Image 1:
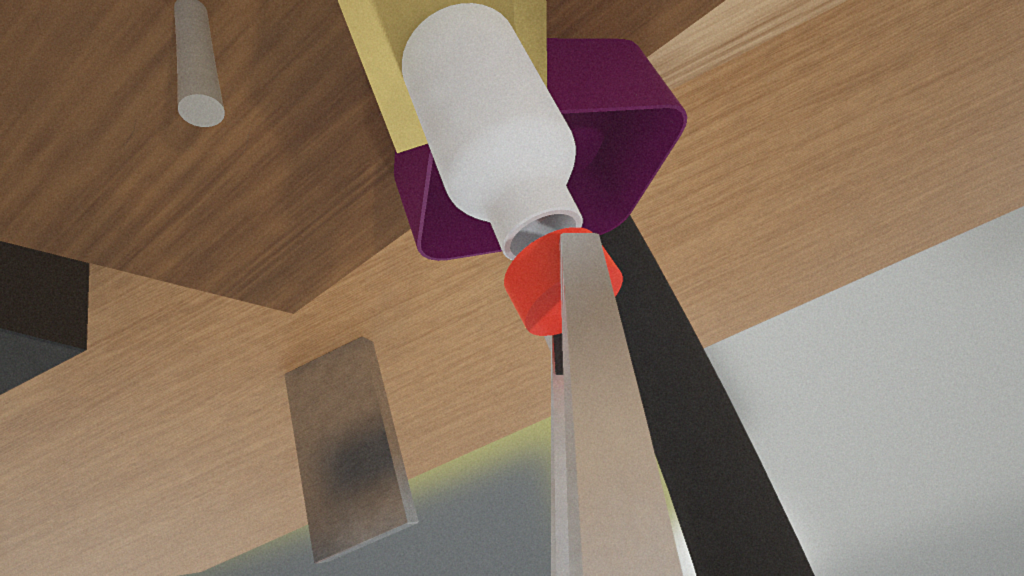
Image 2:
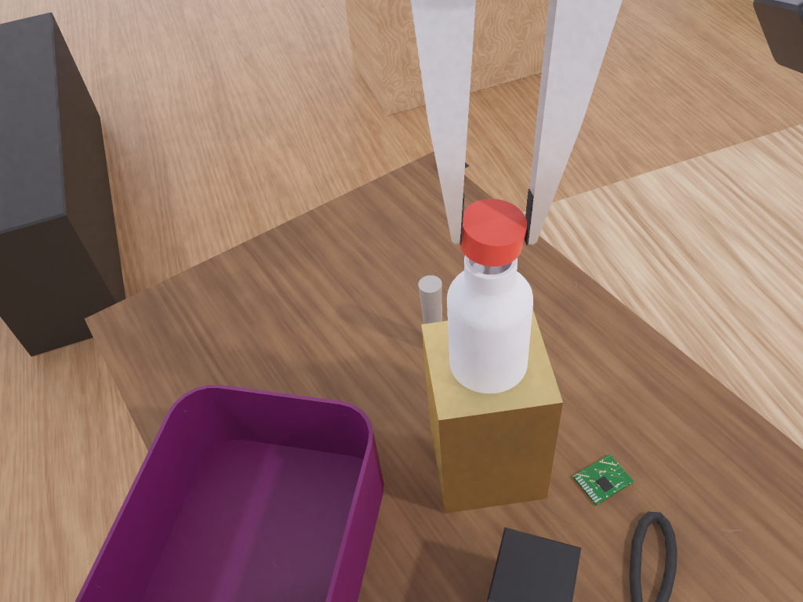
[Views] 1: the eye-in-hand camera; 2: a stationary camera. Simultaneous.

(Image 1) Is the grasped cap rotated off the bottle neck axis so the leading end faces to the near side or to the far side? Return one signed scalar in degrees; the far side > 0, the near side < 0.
4
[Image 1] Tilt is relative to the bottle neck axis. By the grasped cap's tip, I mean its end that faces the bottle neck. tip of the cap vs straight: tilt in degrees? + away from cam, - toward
+4°
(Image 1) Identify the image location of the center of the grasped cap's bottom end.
[550, 264]
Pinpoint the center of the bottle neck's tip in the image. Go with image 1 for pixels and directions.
[543, 237]
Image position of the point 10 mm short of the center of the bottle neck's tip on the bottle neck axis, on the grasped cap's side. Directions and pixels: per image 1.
[556, 265]
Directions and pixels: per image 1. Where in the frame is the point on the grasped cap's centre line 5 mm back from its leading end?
[559, 277]
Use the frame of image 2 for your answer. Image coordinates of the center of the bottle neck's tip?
[490, 259]
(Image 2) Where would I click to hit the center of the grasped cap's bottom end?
[490, 243]
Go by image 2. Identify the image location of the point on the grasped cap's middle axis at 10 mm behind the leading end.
[493, 227]
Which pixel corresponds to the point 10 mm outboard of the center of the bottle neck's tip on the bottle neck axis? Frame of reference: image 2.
[491, 243]
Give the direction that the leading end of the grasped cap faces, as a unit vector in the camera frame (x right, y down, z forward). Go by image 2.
[-0.02, 0.61, 0.79]
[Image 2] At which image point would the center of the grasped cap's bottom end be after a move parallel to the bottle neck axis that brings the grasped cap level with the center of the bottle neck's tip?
[490, 257]
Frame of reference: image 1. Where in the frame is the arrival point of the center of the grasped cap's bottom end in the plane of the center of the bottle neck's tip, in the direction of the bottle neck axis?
[538, 238]
